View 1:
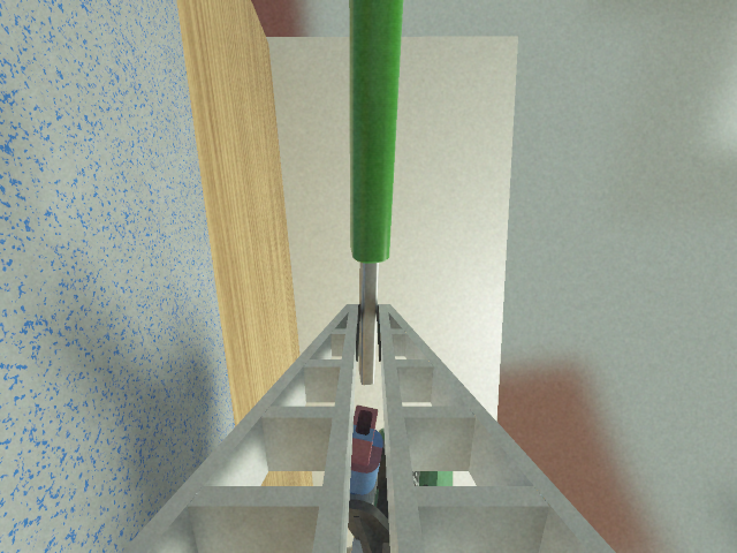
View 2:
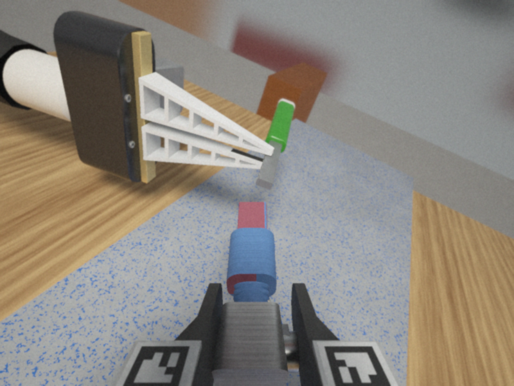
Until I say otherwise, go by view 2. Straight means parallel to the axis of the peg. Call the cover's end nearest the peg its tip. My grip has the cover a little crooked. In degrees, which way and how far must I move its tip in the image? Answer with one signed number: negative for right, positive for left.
-11°

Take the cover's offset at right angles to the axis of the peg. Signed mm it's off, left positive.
2.3 mm

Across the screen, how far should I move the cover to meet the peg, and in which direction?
2.3 mm to the right

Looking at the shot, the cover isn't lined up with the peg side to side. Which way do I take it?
Right

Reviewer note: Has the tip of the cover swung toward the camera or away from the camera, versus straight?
The tip has swung 3° toward the camera.

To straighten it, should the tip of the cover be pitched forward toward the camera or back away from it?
The tip should be pitched back away from the camera.

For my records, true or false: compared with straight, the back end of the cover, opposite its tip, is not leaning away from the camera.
False

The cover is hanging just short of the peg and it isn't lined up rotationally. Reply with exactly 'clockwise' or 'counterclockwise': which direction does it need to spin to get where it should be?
clockwise
